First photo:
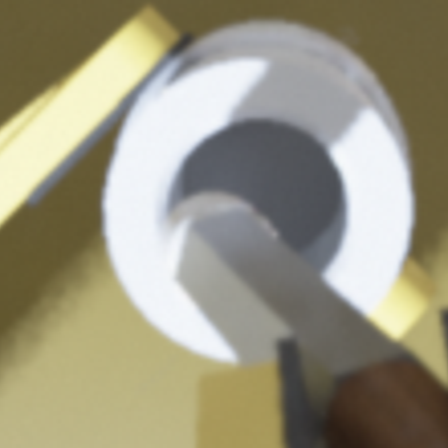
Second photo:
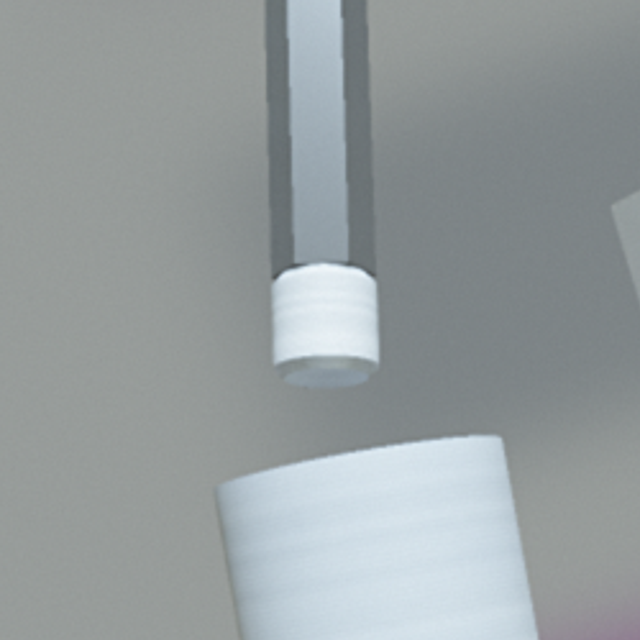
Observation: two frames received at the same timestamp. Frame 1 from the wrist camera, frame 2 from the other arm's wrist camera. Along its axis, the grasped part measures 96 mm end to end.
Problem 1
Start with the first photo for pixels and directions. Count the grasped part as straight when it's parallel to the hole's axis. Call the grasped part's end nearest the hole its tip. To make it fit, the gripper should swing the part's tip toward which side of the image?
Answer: Right

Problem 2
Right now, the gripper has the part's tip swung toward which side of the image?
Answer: Left

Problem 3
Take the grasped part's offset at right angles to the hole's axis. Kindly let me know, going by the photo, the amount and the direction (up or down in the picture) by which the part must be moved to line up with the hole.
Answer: Up, 2 mm

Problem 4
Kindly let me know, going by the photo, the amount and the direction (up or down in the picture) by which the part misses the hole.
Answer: Down, 2 mm

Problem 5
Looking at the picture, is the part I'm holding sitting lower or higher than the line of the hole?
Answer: lower

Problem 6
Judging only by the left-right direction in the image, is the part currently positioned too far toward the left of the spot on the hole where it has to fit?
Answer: Yes

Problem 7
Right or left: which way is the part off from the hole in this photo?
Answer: It's off to the left.

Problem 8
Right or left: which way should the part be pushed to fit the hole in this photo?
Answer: It should be pushed to the right.

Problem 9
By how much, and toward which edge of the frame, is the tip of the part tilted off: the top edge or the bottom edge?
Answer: 2° toward the top edge

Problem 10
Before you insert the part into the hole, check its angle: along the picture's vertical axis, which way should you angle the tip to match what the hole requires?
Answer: Down

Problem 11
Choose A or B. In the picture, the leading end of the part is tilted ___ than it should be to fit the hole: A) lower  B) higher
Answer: B
